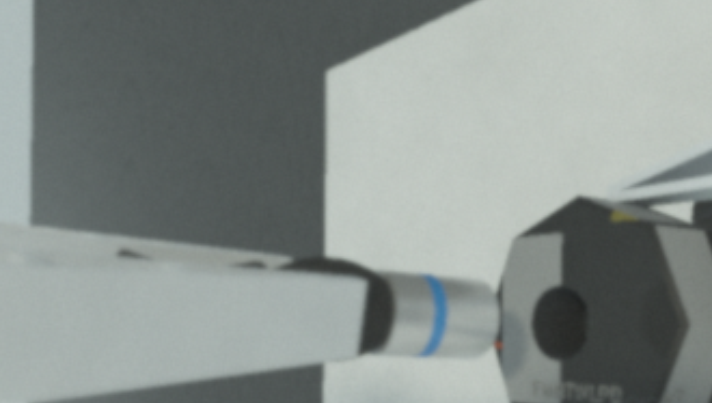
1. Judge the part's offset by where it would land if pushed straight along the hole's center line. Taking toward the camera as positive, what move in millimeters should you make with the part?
-6 mm
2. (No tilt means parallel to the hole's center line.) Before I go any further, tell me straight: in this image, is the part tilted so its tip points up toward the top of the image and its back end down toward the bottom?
No
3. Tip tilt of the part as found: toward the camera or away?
As found, the tip is tilted 9° toward the camera.
